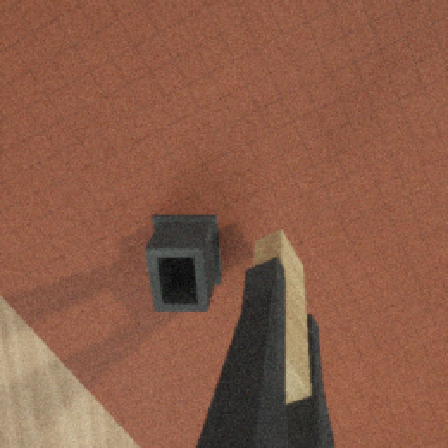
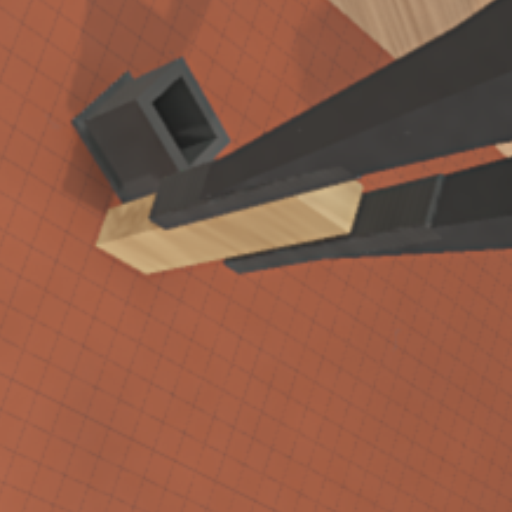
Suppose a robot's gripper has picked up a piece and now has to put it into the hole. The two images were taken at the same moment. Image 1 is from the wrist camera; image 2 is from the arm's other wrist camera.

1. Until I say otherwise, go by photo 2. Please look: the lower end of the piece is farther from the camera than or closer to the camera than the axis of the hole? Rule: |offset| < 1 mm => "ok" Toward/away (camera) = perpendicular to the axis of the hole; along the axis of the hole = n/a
closer

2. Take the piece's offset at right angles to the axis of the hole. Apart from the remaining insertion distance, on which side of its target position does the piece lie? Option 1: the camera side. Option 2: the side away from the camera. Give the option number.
1

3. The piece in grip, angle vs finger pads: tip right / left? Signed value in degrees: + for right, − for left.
0

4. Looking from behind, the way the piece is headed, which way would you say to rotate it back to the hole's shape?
Clockwise.

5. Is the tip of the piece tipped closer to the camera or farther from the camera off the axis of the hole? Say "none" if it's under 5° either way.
none

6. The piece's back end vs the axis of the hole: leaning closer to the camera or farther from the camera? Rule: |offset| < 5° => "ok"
ok

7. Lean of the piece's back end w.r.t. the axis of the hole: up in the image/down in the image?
up
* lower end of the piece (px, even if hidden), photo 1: (279, 252)
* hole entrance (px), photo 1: (177, 281)
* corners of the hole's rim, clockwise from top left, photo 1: (156, 257), (193, 257), (198, 303), (162, 303)
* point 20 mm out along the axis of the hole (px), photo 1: (164, 319)
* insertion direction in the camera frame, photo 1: [0.00, -0.47, 0.88]
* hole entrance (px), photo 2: (185, 120)
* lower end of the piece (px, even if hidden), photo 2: (125, 242)
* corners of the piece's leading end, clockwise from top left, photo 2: (107, 215), (151, 241), (141, 269), (97, 244)
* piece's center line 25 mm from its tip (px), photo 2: (205, 221)
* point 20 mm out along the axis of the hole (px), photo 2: (253, 95)
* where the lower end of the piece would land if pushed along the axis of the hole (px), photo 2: (123, 242)
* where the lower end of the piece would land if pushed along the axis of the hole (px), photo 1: (279, 251)

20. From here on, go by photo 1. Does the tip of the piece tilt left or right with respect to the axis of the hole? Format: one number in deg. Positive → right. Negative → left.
0
